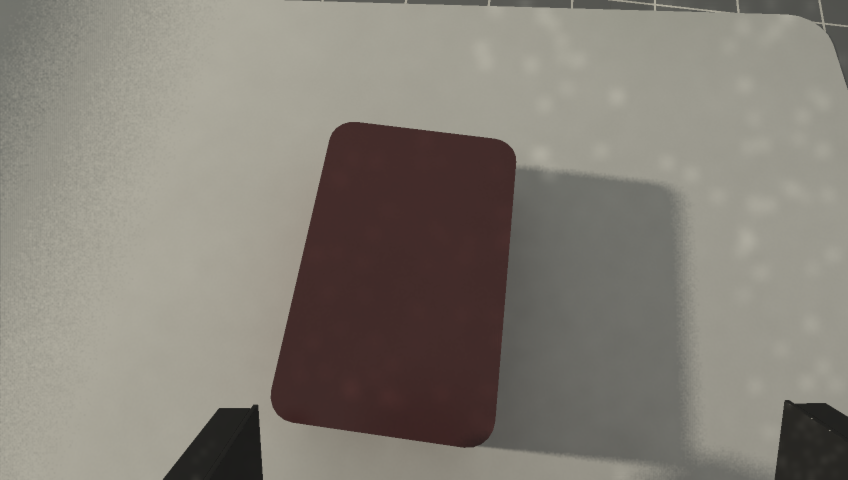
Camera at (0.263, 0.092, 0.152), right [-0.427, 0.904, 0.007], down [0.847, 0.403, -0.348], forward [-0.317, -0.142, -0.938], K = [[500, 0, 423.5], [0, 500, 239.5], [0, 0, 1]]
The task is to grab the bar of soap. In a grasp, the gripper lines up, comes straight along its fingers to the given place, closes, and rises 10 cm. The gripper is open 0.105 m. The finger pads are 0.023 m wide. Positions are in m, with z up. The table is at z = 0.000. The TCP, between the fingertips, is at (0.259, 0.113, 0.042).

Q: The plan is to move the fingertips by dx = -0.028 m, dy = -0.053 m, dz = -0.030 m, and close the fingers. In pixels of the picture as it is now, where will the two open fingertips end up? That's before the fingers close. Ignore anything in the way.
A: (186, 271) and (545, 269)

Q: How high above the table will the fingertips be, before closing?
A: 0.012 m

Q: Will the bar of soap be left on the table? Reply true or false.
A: false
